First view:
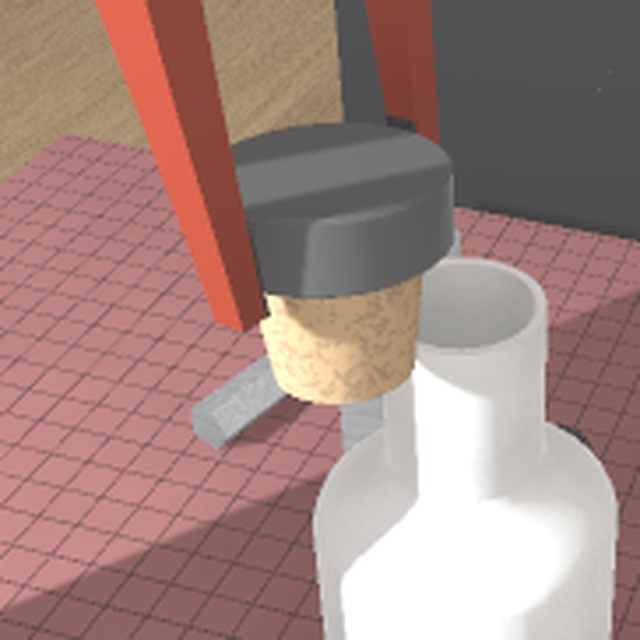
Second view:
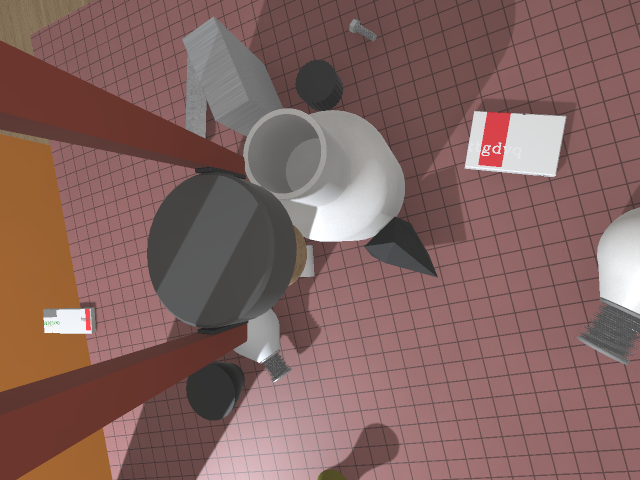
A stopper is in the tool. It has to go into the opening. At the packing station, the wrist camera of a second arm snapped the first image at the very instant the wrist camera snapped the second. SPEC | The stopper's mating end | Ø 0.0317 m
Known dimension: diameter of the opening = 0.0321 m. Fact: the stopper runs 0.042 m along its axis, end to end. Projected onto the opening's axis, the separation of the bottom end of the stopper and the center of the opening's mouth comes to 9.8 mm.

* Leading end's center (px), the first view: (345, 366)
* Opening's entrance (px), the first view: (462, 304)
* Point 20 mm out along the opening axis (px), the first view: (460, 226)
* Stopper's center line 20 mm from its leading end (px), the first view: (336, 274)
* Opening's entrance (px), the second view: (283, 153)
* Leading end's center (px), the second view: (275, 254)
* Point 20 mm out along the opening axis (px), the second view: (261, 142)
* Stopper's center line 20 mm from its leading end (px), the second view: (246, 252)
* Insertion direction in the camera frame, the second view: [0.31, -0.01, 0.95]
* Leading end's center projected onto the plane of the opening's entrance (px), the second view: (285, 253)
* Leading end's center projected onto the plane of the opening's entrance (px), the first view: (349, 405)

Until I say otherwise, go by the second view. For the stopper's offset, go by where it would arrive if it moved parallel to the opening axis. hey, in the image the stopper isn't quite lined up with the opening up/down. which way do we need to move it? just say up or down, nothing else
up

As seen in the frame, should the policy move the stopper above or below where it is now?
Above

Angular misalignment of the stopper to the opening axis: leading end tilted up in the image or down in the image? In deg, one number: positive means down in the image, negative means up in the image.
3

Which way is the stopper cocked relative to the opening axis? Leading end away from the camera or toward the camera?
Toward

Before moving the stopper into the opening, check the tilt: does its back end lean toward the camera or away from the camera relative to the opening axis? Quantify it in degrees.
6° away

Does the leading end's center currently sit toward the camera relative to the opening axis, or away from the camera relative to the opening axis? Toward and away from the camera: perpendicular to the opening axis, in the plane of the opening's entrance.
Toward
